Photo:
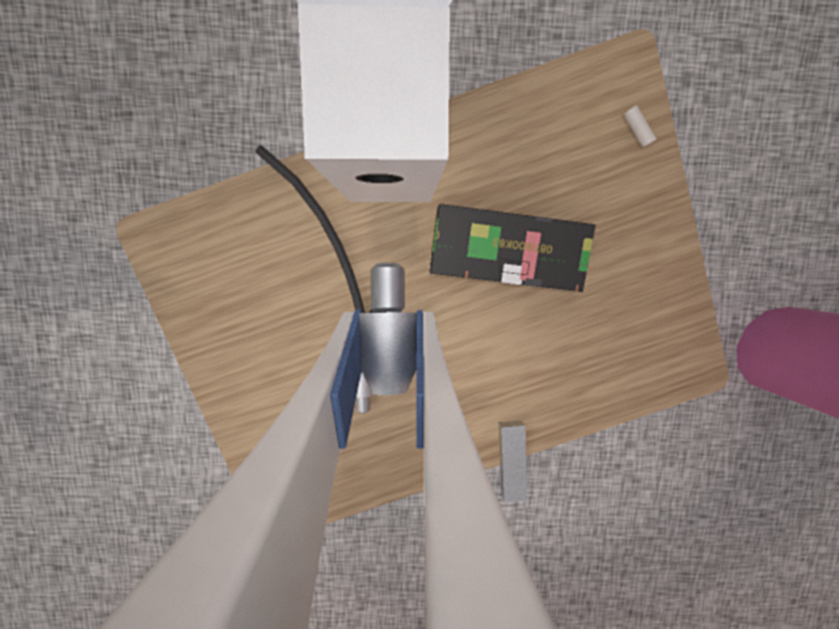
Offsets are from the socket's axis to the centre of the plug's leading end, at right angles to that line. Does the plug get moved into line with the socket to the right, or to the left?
left
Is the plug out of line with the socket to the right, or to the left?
right
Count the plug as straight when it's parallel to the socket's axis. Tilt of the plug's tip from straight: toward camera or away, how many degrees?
Away, 9°
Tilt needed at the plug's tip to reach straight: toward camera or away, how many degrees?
Toward, 9°
